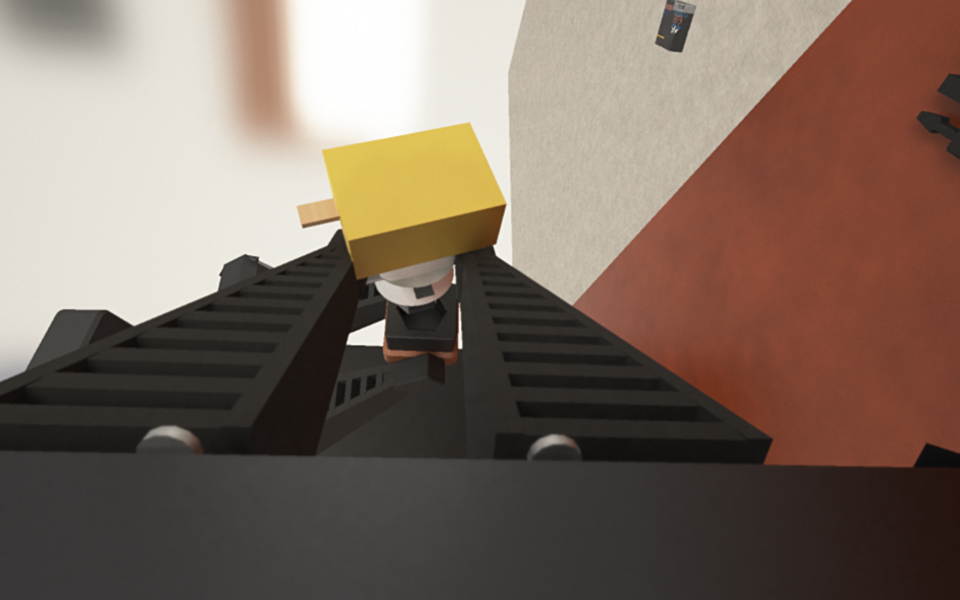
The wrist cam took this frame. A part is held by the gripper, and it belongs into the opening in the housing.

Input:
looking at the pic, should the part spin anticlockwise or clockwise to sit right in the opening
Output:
clockwise
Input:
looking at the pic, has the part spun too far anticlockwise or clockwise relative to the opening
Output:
anticlockwise
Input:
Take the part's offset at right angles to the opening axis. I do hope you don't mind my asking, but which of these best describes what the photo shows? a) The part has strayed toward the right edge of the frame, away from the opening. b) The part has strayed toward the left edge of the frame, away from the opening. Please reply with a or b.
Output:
b
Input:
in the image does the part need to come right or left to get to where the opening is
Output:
right
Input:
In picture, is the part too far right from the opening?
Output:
No
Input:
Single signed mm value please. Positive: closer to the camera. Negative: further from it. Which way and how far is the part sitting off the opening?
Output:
1.9
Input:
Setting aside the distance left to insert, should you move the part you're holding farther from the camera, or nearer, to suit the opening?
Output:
Farther
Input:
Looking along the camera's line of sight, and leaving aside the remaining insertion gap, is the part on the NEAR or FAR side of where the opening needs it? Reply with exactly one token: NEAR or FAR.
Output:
NEAR
